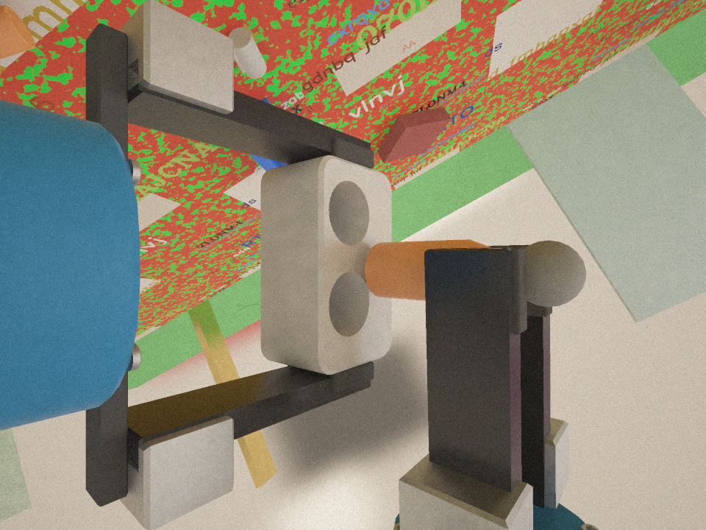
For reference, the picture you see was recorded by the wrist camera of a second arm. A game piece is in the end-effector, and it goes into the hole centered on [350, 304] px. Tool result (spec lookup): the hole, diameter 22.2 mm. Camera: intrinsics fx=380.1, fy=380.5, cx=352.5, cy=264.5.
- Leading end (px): (381, 269)
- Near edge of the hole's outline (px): (328, 304)
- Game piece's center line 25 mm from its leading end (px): (445, 271)
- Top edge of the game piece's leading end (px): (382, 244)
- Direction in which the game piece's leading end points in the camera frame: [-0.76, -0.01, 0.65]
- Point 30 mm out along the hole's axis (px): (430, 310)
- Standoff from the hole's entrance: 5.1 mm
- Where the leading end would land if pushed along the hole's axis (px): (369, 269)

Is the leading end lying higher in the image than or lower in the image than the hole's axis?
Higher

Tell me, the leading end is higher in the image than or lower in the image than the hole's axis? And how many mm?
Higher, 12.4 mm

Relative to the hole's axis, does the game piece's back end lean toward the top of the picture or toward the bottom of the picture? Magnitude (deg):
Down, 1°

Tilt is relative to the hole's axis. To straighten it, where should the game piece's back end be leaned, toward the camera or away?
It should be leaned away from the camera.

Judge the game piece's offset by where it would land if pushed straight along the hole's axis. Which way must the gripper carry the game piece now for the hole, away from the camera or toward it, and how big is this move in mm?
Toward the camera, 10.3 mm.

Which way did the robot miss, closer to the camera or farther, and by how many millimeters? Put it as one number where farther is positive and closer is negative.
+10.3 mm
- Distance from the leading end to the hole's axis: 16.1 mm
